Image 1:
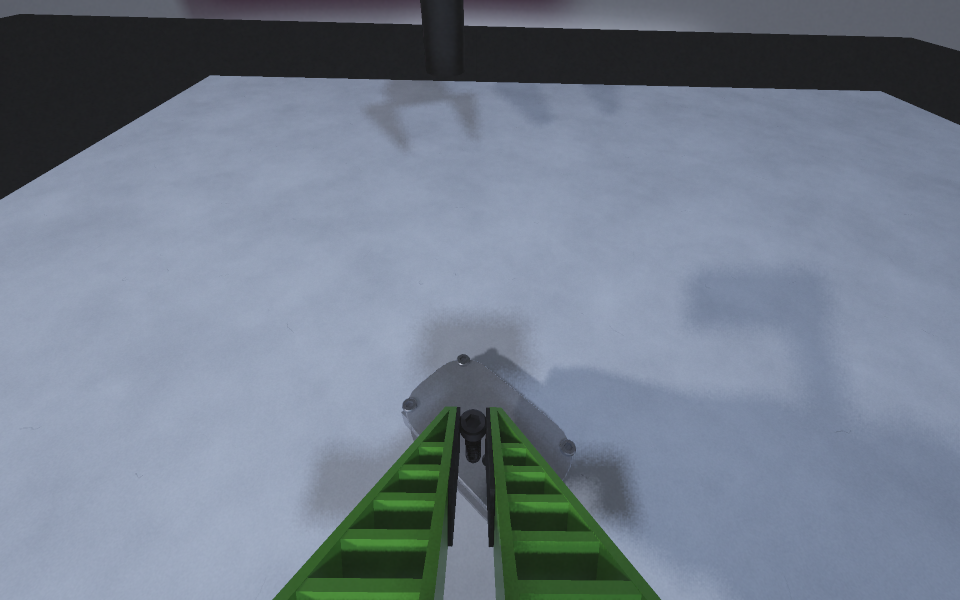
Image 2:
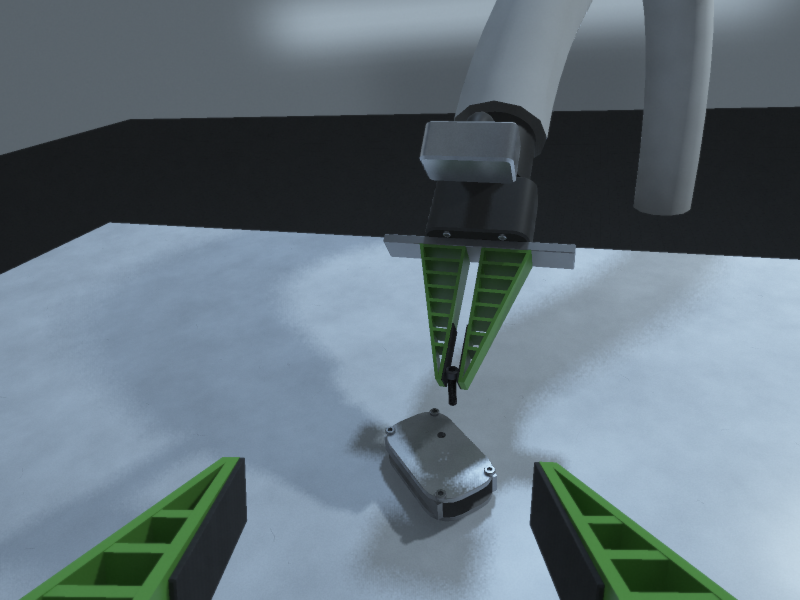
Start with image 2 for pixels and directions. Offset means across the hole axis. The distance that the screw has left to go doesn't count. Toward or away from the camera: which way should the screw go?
Toward the camera
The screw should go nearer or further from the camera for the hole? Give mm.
Nearer, 4 mm.
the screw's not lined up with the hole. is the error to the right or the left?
to the right
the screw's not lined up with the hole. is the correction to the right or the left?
to the left
